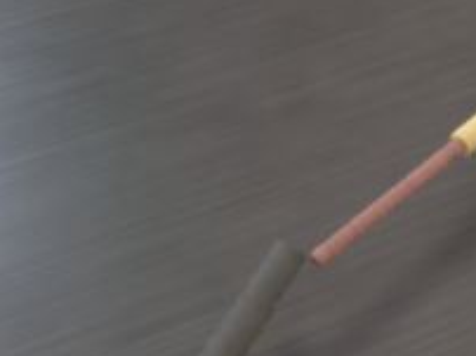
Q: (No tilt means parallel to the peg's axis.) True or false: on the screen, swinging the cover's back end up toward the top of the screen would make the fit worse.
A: False
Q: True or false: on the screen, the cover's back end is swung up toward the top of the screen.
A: False
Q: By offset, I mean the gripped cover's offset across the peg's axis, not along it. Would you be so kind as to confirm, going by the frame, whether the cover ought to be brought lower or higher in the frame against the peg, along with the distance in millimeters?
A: Lower, 7.1 mm
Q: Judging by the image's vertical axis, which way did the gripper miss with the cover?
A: Up
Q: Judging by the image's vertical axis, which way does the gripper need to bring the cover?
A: Down
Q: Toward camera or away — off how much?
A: 4.2 mm away from the camera.
